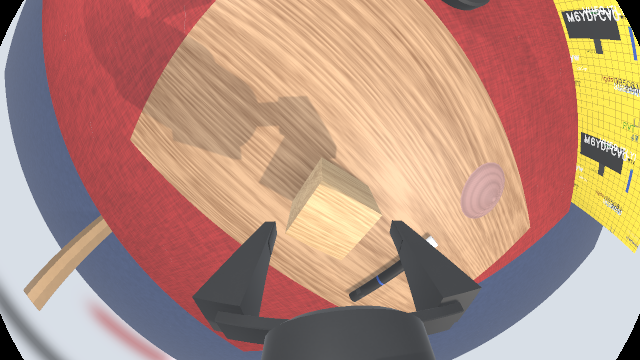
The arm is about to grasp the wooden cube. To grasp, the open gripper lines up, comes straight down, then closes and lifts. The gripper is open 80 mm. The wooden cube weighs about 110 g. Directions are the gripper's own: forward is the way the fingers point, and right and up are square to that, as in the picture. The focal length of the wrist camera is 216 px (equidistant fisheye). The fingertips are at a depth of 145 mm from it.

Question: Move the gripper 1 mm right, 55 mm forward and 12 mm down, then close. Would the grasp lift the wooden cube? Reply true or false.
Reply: true

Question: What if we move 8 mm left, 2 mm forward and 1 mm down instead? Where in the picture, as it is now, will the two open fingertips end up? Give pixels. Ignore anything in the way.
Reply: (265, 226) and (378, 226)

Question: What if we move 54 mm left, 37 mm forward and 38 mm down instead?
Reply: (233, 235) and (315, 238)
